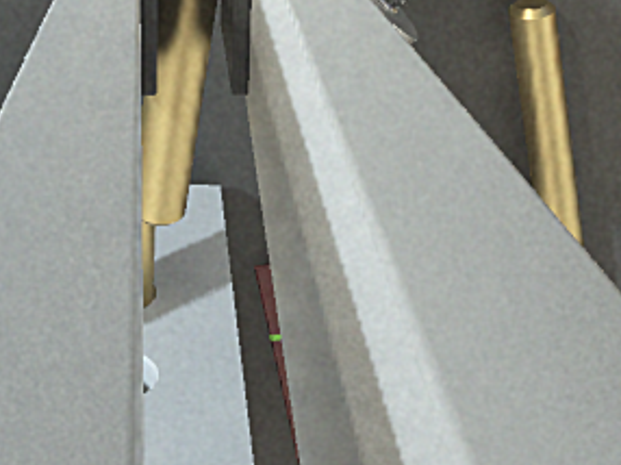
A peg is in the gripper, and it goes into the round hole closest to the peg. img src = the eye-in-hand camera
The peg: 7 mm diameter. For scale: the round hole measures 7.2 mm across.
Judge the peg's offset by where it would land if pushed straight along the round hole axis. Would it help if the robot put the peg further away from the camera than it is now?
No

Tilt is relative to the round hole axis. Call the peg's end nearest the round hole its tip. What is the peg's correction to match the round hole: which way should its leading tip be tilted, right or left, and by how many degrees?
Right, 4.9 degrees

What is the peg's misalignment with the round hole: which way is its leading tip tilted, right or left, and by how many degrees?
Left, 4.9 degrees

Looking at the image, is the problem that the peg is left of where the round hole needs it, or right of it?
It's right of it.

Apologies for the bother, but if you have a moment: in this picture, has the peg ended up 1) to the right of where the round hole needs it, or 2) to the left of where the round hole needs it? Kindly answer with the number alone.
1
